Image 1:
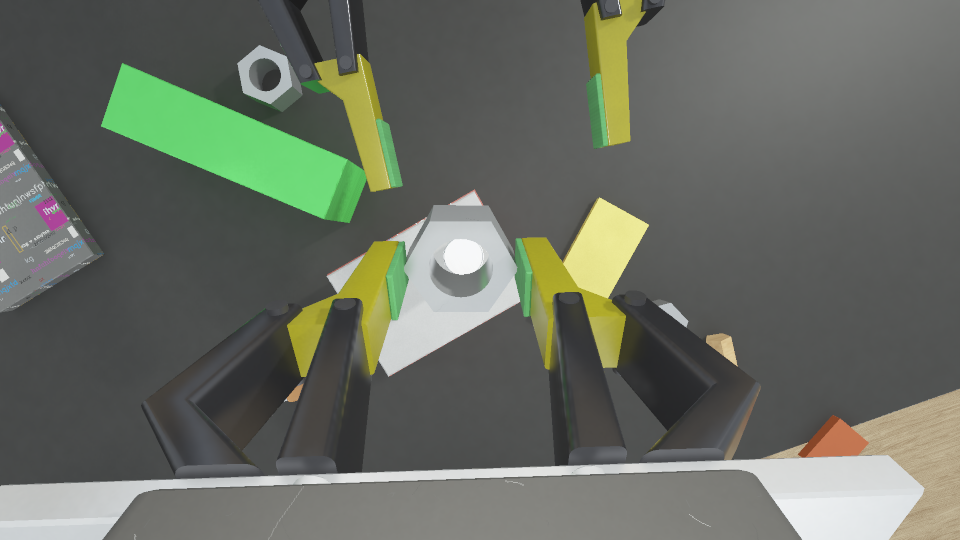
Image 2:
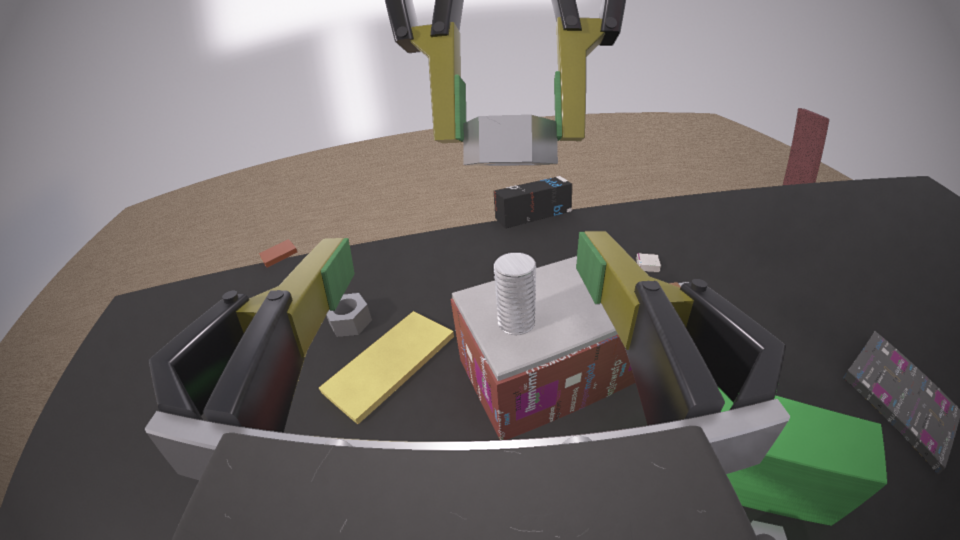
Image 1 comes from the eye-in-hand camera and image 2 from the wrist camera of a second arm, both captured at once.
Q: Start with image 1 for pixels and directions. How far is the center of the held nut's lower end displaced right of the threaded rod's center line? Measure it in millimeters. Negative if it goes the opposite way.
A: -0.1

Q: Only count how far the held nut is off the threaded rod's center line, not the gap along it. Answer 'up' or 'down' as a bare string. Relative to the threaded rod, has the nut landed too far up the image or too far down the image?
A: up

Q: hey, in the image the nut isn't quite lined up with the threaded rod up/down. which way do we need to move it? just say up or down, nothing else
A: down

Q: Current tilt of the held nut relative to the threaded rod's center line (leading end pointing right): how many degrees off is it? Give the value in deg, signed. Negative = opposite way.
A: 0

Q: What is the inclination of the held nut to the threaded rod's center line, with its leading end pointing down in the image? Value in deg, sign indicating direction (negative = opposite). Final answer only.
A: -22

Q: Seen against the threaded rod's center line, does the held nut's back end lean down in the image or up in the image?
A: down
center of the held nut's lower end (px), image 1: x=461, y=248
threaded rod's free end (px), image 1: x=463, y=256
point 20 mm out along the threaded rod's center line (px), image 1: x=462, y=258
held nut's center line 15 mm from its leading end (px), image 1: x=460, y=266
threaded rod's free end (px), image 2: x=515, y=263
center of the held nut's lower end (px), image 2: x=510, y=164
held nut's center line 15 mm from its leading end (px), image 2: x=509, y=126
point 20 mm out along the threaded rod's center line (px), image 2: x=513, y=225
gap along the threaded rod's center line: 49.8 mm
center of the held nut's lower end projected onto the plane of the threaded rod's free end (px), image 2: x=514, y=269
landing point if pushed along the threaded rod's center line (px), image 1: x=463, y=246
